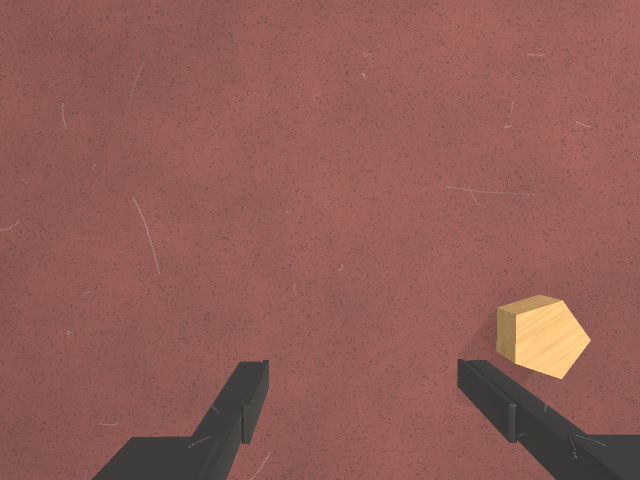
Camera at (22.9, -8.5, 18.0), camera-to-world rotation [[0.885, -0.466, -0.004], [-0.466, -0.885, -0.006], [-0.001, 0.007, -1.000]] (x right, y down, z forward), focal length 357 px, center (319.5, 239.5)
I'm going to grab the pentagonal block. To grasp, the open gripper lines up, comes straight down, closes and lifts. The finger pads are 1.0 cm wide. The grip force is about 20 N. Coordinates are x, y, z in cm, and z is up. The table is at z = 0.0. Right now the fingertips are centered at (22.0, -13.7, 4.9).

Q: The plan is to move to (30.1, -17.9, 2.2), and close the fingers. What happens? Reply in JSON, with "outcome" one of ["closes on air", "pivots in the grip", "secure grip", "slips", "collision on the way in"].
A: {"outcome": "closes on air"}
